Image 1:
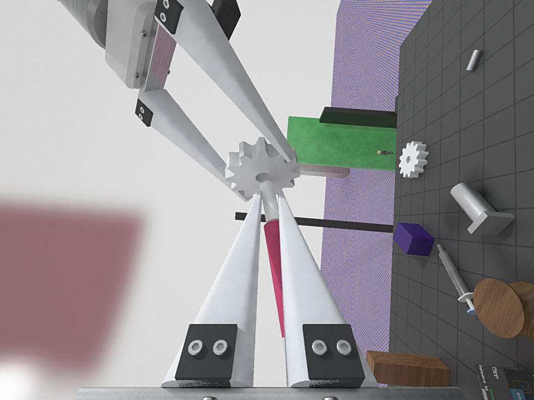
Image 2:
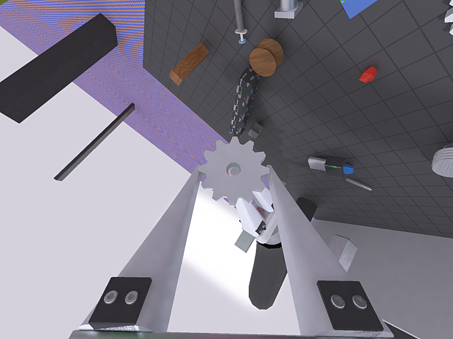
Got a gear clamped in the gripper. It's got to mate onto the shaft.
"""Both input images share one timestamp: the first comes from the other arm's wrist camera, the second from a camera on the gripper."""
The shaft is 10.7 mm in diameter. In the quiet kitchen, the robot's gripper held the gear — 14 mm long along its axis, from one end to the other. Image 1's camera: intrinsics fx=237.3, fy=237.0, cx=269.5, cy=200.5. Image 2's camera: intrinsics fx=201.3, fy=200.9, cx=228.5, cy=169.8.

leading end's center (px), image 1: [263, 177]
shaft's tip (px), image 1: [266, 182]
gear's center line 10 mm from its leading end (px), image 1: [262, 167]
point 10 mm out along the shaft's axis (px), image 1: [264, 172]
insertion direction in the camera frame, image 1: [0.17, 0.88, -0.45]
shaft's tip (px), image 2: [234, 171]
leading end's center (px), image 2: [234, 173]
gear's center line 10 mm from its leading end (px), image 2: [233, 170]
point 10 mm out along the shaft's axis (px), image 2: [233, 170]
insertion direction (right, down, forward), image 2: [0.04, 0.13, 0.99]
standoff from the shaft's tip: 4.2 mm
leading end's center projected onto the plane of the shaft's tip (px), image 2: [234, 173]
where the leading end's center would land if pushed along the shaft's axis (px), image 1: [264, 182]

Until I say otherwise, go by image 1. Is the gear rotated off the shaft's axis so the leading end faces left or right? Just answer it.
left

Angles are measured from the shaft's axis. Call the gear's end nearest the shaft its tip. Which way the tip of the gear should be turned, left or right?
It should be turned to the right.

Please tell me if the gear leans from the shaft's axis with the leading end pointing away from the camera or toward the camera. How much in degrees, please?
toward, 5°

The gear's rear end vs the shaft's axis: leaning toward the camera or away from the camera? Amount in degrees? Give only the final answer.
away, 5°

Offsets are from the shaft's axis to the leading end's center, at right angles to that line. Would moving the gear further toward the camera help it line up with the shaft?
No

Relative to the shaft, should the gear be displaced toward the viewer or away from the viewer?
Away from the viewer

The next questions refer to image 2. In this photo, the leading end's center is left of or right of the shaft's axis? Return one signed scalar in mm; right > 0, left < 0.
+0.1

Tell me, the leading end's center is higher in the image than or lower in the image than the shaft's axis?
lower
